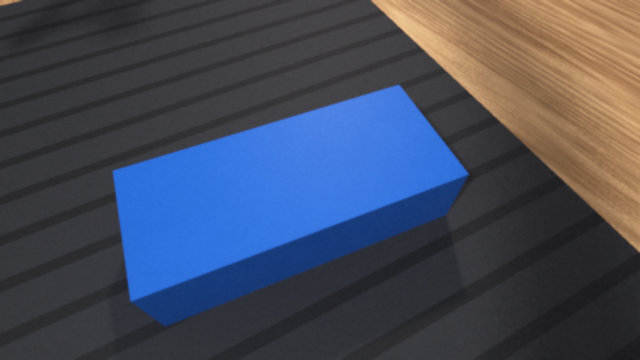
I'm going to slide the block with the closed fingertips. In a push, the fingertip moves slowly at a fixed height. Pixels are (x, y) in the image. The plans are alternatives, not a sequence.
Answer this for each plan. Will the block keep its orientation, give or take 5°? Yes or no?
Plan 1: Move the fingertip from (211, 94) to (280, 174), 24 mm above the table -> Yes
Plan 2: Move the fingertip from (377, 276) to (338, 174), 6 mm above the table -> No
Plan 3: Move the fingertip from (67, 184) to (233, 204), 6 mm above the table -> No
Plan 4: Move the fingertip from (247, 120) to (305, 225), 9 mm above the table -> Yes
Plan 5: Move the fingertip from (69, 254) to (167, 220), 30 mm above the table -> Yes
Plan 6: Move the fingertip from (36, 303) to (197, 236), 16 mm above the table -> Yes
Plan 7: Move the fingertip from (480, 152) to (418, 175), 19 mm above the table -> Yes
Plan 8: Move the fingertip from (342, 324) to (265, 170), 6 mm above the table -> No
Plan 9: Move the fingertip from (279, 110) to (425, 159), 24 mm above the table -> No
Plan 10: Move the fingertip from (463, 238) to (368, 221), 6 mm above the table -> No
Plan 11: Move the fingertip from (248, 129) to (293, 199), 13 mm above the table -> Yes
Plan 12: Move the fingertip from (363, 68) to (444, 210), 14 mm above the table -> No
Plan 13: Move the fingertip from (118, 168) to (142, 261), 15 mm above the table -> No
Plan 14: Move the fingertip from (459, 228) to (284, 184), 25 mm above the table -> No
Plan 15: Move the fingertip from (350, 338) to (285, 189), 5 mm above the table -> Yes
